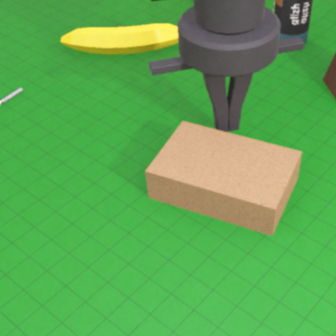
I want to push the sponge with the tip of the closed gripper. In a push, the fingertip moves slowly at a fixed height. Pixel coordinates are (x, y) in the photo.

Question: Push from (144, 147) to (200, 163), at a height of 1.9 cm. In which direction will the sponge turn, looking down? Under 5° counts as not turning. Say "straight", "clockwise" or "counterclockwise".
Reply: straight
